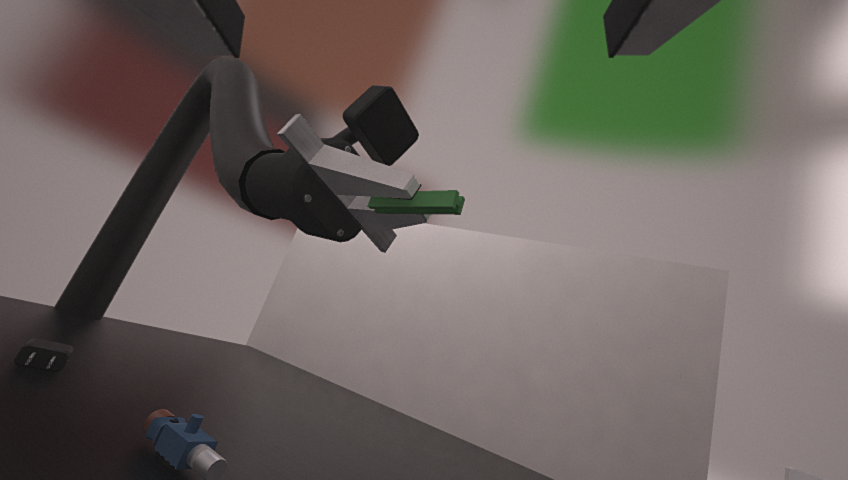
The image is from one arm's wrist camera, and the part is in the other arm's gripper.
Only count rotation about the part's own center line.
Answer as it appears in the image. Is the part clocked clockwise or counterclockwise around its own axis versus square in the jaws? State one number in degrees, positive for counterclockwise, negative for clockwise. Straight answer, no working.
14
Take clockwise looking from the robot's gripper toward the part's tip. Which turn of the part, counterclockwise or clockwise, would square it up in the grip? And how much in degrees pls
counterclockwise, 14°
